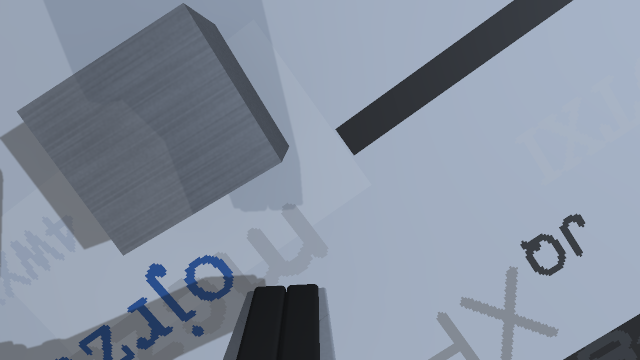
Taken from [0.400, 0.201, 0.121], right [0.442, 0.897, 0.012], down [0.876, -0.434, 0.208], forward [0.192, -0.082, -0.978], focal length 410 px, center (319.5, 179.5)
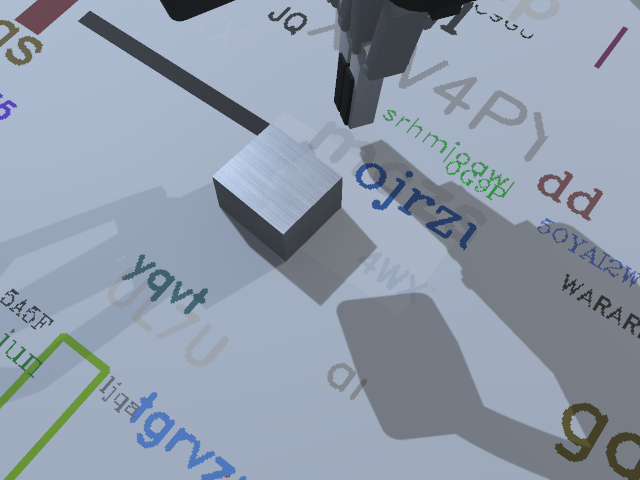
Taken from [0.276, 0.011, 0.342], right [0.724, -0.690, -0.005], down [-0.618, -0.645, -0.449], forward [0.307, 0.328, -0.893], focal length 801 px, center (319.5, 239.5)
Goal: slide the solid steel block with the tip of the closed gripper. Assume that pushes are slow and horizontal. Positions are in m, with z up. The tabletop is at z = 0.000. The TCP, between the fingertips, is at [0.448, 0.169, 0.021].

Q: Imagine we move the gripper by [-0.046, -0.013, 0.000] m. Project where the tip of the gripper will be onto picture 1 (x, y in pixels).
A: [155, 179]

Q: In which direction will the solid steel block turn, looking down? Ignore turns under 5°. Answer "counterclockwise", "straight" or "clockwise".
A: clockwise
